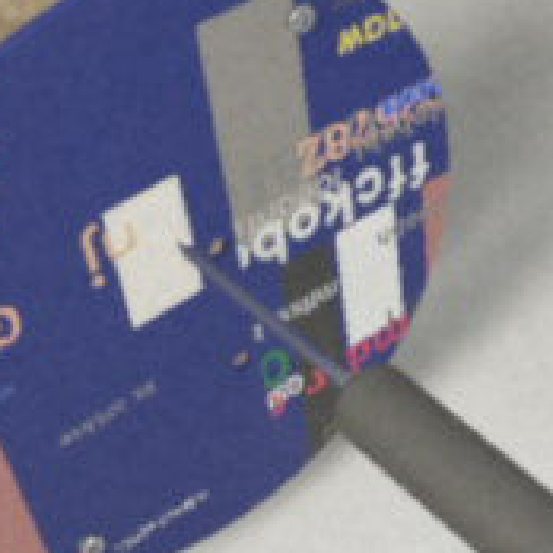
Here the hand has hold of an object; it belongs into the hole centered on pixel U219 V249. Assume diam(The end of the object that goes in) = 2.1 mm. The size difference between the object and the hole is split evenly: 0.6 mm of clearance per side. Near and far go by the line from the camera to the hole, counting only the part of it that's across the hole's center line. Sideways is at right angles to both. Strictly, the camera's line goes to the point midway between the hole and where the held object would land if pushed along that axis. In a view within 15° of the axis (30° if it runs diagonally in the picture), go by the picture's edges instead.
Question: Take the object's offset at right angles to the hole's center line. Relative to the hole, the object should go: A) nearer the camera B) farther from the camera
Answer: B
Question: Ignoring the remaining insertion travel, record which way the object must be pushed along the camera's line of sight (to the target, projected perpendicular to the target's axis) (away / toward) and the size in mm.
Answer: Away, 7.3 mm
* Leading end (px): (177, 242)
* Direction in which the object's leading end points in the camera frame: [-0.63, -0.55, 0.55]
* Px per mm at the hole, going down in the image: 7.2
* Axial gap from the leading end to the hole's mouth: 0.1 mm
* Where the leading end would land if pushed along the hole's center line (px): (176, 241)
